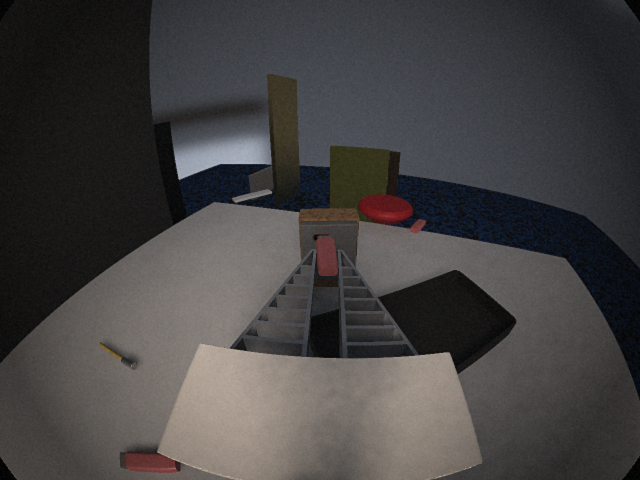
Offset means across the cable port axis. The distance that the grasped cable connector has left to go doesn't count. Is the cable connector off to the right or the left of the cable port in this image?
The right
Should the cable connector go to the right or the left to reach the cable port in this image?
The left
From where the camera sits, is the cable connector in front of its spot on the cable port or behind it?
in front
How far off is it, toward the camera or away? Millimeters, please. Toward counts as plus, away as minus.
+3.8 mm
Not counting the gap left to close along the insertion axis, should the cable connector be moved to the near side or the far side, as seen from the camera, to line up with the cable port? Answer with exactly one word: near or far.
far
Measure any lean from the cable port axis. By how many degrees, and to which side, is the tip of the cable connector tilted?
2.0° to the left
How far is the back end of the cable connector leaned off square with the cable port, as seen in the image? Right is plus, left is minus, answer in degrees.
2.0°
